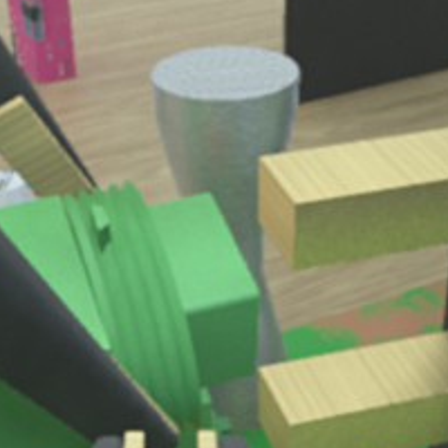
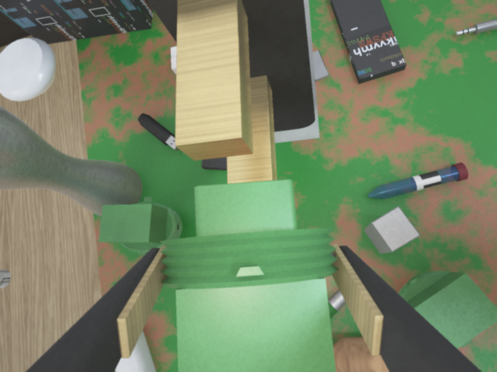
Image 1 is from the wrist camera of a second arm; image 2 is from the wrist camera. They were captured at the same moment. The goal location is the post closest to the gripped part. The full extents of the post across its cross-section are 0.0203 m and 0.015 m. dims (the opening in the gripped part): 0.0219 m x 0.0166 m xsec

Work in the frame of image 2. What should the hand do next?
Tilt the gripped part's rear end 2 deg left and 2 deg closer to the camera, pivoting on its leading end. Roll it 13 deg counterclockwise, as seen from its rear end. Shift the gripped part 9 mm left and 8 mm closer to the camera. Then slide it straight on.
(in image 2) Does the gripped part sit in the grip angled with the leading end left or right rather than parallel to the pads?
left
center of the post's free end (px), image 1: [275, 212]
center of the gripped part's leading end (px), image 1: [232, 282]
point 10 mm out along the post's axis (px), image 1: [226, 220]
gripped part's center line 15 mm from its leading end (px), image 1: [157, 300]
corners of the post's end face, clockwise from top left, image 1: [259, 156], [294, 202], [293, 271], [258, 221]
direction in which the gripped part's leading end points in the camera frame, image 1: [0.96, -0.22, 0.18]
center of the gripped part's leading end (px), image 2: [244, 189]
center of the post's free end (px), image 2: [216, 150]
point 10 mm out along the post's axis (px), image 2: [216, 181]
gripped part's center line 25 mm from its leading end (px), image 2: [249, 268]
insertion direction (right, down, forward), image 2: [-0.04, -0.97, 0.23]
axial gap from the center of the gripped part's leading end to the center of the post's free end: 11 mm
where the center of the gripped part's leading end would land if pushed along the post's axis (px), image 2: [242, 158]
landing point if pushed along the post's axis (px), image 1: [285, 273]
